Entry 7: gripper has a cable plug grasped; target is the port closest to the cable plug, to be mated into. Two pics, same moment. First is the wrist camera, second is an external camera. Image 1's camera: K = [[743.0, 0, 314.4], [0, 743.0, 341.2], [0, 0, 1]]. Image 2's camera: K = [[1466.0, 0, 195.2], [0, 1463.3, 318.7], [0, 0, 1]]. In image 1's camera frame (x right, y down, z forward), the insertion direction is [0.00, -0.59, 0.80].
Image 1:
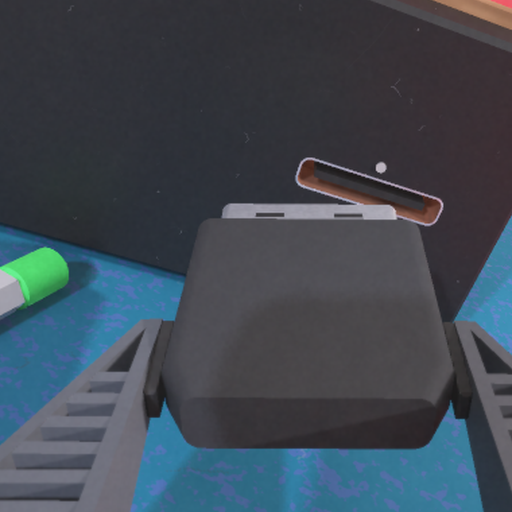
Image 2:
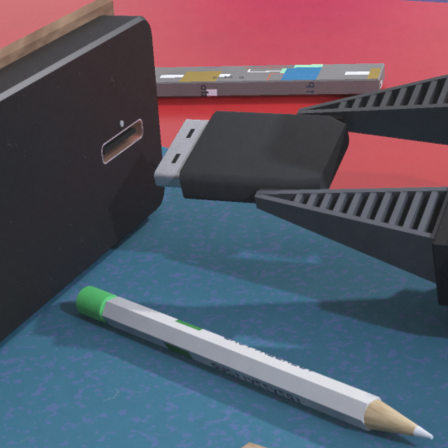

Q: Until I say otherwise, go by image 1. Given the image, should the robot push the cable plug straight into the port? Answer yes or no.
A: No. Turn the cable plug 18° clockwise, as seen from its rear end. Shift the cable plug 1.1 cm right and 0.7 cm to the far side. Then guide it straight in.

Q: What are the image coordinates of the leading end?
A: (309, 217)

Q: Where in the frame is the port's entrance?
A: (370, 192)

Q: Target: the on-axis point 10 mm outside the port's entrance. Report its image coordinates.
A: (373, 215)

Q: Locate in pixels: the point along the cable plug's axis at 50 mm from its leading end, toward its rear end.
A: (307, 418)

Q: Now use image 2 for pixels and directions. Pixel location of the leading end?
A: (171, 152)

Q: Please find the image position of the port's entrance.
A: (122, 140)

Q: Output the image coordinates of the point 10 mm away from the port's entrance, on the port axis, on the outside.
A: (151, 142)

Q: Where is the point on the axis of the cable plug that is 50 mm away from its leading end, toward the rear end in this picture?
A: (331, 161)

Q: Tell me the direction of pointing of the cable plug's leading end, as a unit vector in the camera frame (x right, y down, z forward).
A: [-0.92, -0.10, 0.37]

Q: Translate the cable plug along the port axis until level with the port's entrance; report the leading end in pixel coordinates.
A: (103, 148)

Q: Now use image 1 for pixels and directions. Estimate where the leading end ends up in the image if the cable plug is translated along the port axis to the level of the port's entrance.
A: (309, 163)

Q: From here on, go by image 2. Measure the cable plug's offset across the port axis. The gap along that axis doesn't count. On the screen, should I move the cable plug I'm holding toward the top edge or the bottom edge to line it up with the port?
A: top
